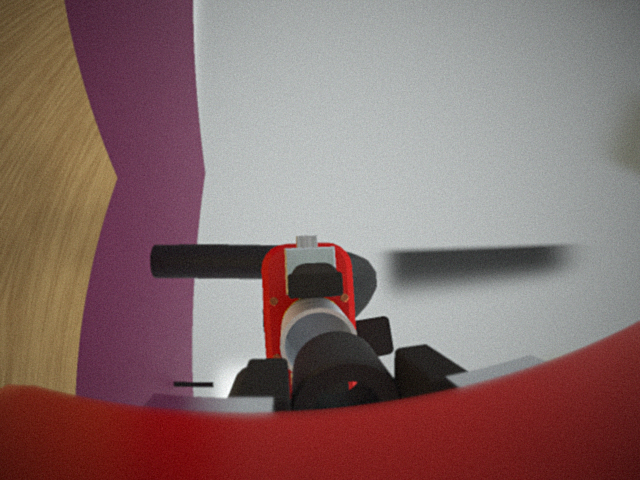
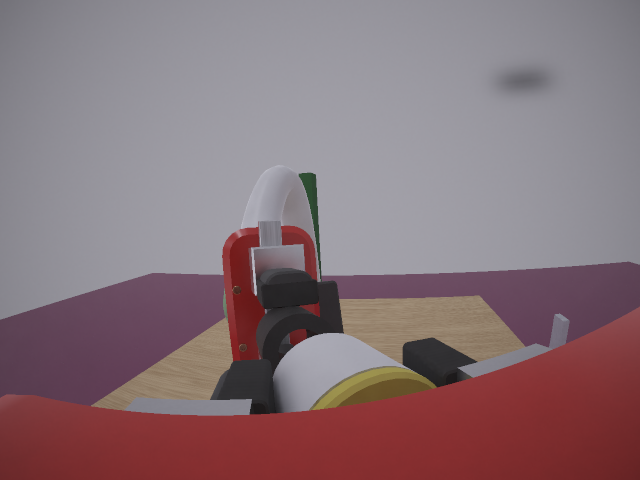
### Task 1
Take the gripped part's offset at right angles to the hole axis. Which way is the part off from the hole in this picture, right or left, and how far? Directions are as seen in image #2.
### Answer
Left, 1 mm
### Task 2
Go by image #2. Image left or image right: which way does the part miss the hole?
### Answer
Image left
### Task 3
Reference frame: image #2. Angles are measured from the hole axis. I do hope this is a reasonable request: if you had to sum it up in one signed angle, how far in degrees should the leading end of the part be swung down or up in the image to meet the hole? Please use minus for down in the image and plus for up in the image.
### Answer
-2°
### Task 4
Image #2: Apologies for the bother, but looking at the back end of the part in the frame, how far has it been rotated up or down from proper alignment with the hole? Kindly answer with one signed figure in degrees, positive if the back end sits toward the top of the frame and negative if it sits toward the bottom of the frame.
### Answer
-2°
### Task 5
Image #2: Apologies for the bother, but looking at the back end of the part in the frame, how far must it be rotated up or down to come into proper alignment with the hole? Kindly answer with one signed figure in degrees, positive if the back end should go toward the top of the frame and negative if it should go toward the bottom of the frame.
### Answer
+2°
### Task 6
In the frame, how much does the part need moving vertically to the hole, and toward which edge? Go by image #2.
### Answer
3 mm, toward the bottom edge
